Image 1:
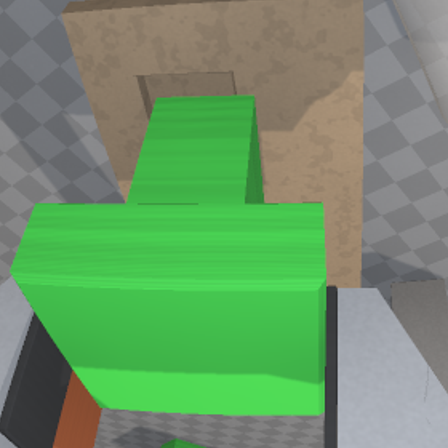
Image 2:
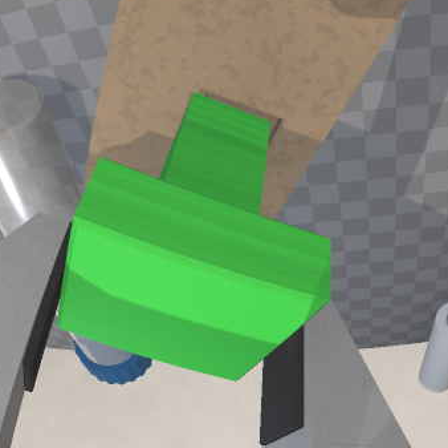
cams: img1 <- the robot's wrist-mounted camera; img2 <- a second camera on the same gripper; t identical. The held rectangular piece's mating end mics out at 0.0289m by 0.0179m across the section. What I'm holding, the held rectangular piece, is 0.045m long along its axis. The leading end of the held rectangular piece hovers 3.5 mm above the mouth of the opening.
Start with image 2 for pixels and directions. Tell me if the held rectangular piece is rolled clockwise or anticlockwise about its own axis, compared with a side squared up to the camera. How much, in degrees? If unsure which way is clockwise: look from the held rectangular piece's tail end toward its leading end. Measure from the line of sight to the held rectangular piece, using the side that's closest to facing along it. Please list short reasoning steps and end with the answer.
Across its leading end, its midline runs from (174, 137) to (246, 164)
Square to the camera, that would run from (173, 141) to (247, 160)
So it's rolled about 9° clockwise
Answer: 9° clockwise

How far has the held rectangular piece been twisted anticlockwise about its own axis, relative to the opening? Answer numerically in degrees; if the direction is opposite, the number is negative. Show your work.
Across its leading end, its midline runs from (174, 137) to (246, 164)
Matched to the opening, that would run from (174, 138) to (246, 163)
So it's rolled about 2° clockwise
Answer: -2

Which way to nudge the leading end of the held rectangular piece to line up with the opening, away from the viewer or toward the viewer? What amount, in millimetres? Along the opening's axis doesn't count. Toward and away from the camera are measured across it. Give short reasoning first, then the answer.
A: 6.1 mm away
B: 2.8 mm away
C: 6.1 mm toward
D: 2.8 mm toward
Image 2: leading end at (210, 151), opening at (225, 152)
Image 1: leading end at (214, 155), opening at (195, 136)
Let g be the gap along the axis, d the offset away from image 2's camera, and s the offset to the right in image 2
s ≈ -3.5 mm
In image 2 it looks 0.3 mm out along the axis: 0.69 g + 0.72 d + 0.02 s = 0.3
In image 1 it looks 2.8 mm out along the axis: 0.68 g - 0.63 d + 0.39 s = 2.8
Solving: g = 3.5 mm, d = -2.8 mm
Answer: B

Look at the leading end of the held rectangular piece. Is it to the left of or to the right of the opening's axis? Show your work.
Leading end at (210, 151), opening at (225, 152)
Gap along the axis ≈ 3.5 mm
Pushed straight in, it lands at (212, 141)
Its miss has a component of 14.6 px to the left
Scale that way ≈ 4.15 px/mm
Offset = 14.6 / 4.15 = 3.5 mm
Answer: Left

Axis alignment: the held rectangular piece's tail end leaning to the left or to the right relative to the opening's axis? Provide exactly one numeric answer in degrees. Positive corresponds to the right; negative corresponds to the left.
-2
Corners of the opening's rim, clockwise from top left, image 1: (135, 78), (230, 74), (249, 187), (167, 187)
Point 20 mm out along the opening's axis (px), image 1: (176, 211)
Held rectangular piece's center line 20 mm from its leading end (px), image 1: (202, 234)
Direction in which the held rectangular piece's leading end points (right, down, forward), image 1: [-0.01, -0.64, 0.77]
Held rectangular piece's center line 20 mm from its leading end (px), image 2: (195, 216)
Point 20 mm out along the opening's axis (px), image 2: (216, 216)
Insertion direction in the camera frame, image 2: [0.03, -0.65, 0.76]
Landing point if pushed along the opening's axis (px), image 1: (216, 143)

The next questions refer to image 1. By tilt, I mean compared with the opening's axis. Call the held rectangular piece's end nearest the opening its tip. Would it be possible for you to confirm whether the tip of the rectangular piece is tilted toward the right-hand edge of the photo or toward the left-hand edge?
It is tilted toward the left-hand edge.

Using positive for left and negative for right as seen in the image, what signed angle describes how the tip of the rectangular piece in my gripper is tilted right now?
2°
